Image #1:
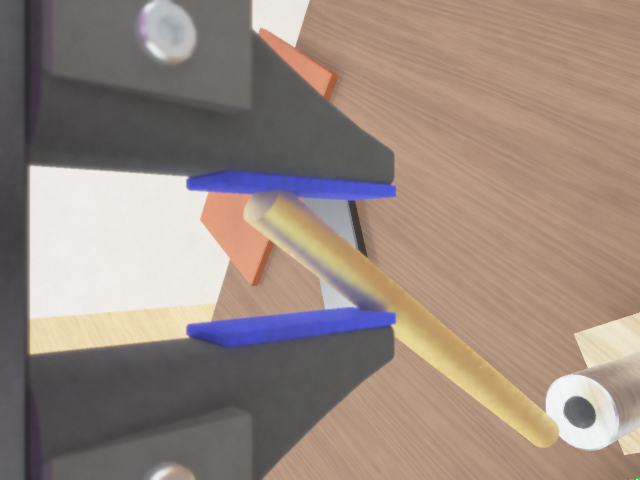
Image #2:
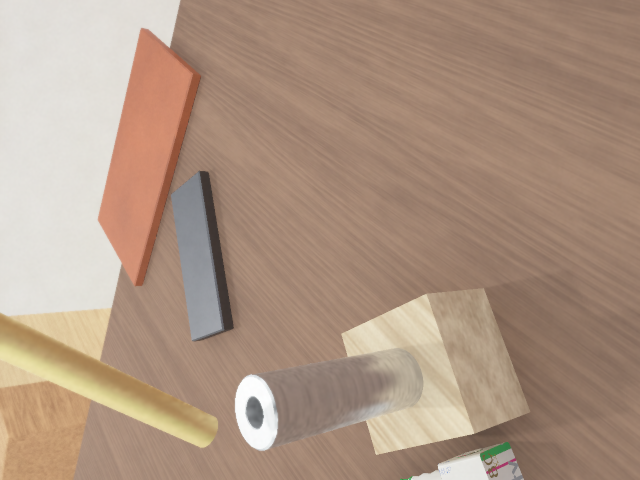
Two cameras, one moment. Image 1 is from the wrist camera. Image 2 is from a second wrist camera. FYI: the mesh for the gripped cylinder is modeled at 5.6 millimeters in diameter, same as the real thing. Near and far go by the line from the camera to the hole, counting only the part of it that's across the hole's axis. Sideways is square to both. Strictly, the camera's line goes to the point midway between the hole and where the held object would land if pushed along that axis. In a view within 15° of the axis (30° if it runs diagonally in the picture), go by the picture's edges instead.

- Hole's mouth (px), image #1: (579, 412)
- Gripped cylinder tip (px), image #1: (543, 431)
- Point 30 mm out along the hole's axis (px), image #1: (487, 452)
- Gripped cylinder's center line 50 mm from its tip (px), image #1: (381, 298)
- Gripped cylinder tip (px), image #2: (207, 431)
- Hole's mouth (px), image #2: (254, 412)
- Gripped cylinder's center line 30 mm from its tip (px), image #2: (57, 362)
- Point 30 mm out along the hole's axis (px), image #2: (88, 452)
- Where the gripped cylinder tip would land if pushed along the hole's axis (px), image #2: (246, 422)
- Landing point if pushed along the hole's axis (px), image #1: (565, 422)

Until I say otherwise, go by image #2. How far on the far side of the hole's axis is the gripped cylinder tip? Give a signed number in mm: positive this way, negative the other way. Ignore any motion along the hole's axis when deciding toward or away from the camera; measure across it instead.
3.2

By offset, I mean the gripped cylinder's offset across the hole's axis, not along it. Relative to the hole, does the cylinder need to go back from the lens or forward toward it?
Forward toward the lens, 3.2 mm.

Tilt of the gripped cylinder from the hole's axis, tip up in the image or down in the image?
Down

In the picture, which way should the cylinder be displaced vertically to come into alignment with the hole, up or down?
Up

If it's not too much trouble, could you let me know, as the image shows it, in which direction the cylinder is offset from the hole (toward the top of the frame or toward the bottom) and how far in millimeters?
Toward the bottom of the frame, 1.3 mm

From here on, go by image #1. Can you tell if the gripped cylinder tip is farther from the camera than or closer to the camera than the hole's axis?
Farther

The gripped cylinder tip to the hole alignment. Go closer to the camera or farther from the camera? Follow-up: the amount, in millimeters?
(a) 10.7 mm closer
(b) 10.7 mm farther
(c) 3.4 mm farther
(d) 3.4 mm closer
d
